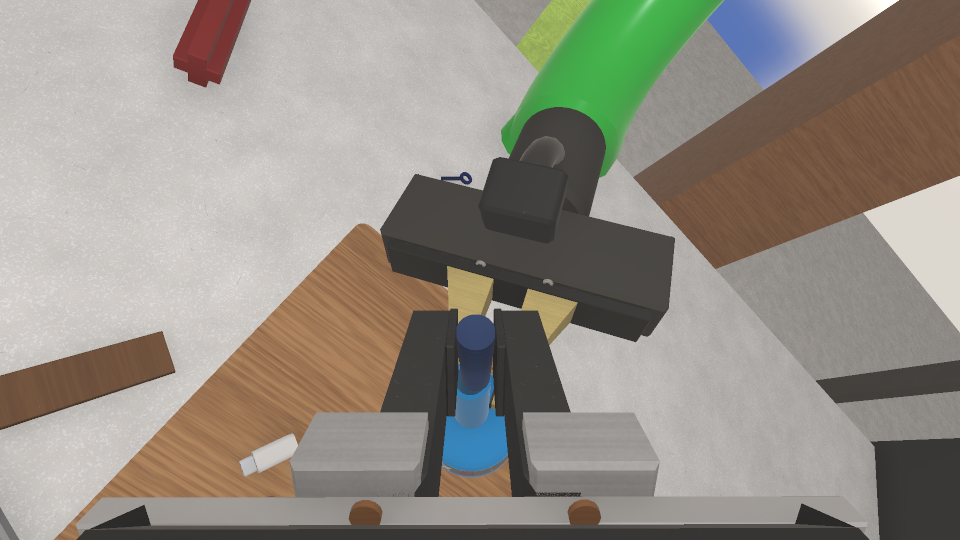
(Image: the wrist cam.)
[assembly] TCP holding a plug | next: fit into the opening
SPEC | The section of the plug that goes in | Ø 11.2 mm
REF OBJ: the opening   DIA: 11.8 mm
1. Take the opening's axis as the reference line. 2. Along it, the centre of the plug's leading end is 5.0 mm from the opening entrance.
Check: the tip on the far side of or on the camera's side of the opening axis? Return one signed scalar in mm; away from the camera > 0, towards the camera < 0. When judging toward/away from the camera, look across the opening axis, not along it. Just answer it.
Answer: -1.0
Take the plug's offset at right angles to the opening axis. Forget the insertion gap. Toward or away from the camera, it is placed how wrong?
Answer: Too much toward the camera
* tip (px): [475, 377]
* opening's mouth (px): [470, 379]
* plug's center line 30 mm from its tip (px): [475, 340]
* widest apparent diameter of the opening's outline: 31 px
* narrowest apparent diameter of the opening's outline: 30 px
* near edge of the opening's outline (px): [470, 395]
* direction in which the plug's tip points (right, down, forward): [-0.01, 0.57, 0.82]
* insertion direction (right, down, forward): [-0.01, 0.57, 0.82]
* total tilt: 0°
